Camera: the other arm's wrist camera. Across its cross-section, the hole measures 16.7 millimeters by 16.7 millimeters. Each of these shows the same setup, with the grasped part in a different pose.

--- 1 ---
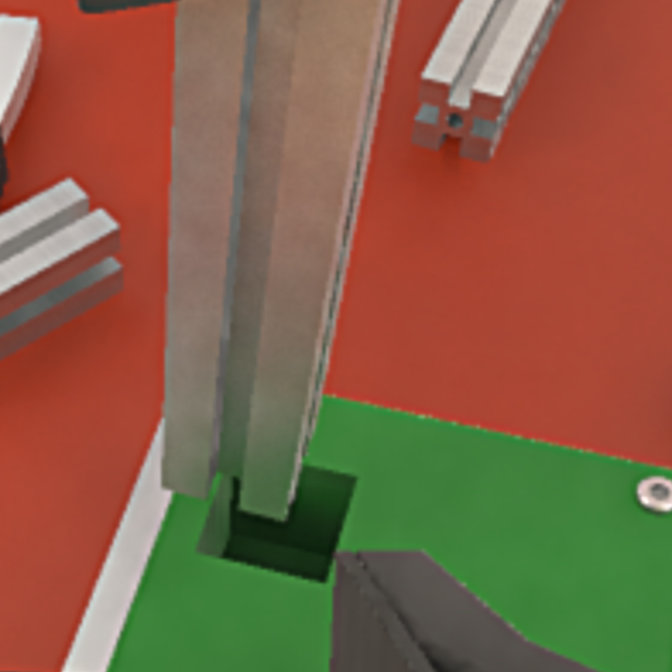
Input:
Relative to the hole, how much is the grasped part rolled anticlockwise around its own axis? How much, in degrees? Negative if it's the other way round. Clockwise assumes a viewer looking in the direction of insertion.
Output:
0

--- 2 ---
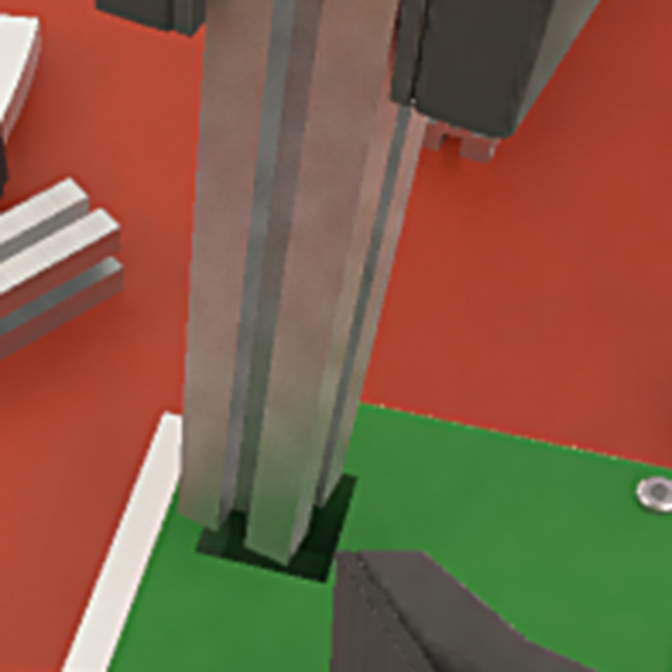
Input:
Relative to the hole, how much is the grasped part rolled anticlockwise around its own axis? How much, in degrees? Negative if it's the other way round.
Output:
-12

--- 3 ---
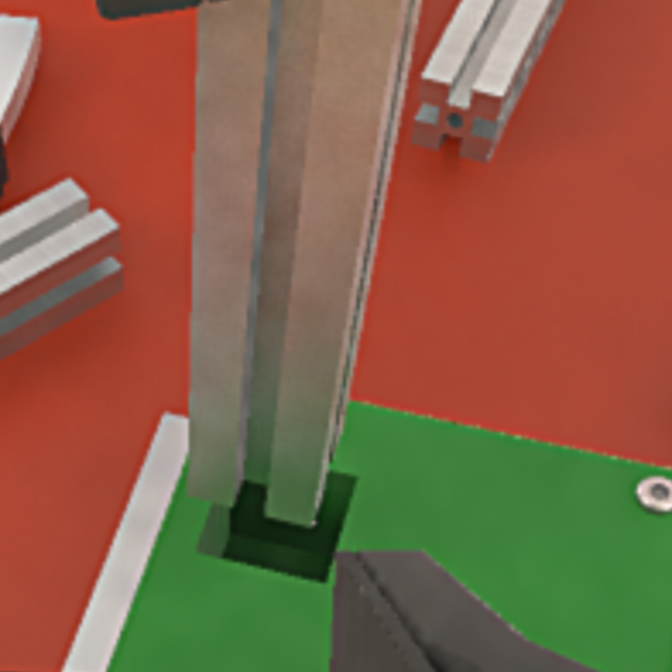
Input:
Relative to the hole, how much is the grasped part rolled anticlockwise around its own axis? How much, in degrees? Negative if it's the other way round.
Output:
0
